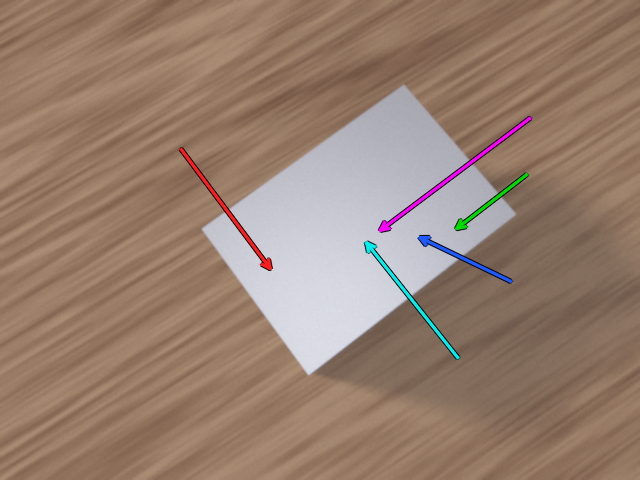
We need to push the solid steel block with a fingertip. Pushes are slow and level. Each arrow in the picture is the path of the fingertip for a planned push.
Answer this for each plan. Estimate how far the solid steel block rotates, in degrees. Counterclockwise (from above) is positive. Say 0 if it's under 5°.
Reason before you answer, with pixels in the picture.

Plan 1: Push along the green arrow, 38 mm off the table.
Center of mass: [354, 241]
Path: [526, 174] to [456, 228]
Looking along the push, its line passes 18 mm left of the center of mass.
Pushing on the left turns it clockwise.
Answer: -13
